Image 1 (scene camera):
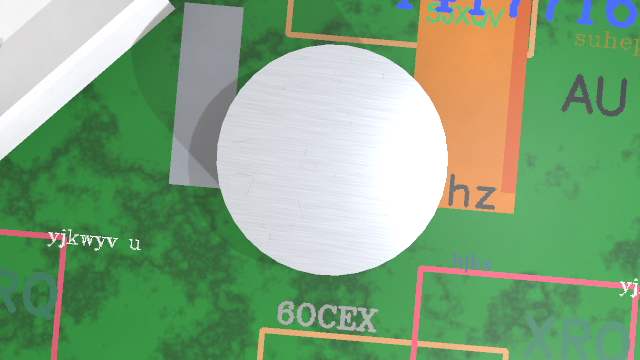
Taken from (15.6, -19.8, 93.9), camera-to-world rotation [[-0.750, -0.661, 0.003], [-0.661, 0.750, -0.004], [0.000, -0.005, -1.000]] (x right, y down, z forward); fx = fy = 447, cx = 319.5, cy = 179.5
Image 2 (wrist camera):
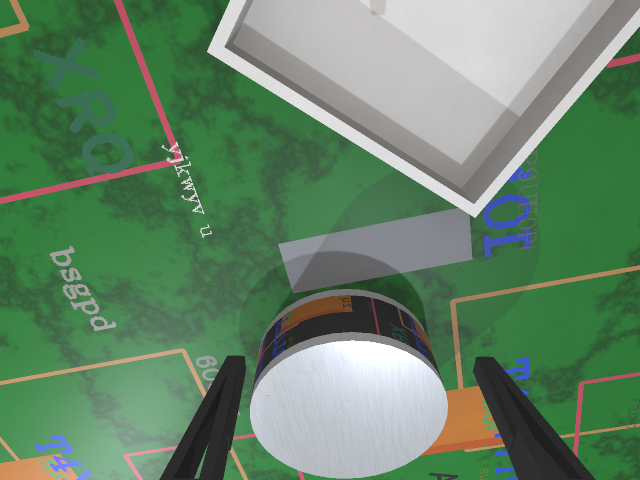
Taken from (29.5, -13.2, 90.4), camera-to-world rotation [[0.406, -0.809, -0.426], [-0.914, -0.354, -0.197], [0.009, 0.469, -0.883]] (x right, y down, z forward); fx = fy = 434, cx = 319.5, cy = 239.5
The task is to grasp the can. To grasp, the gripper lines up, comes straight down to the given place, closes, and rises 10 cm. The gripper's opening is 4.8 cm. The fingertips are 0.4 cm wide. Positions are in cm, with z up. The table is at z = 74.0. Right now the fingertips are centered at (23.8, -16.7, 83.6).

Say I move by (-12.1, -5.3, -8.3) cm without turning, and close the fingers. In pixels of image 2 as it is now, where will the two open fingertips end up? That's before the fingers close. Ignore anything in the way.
(288, 437) and (380, 437)

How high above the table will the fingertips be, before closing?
1.2 cm

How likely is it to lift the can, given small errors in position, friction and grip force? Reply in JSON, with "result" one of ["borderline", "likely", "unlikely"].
{"result": "unlikely"}

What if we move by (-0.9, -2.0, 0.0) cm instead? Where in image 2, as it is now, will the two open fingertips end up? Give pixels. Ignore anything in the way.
(317, 416) and (527, 417)

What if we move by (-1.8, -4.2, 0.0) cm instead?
(385, 464) and (579, 464)

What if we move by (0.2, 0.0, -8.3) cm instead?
(278, 200) and (405, 201)
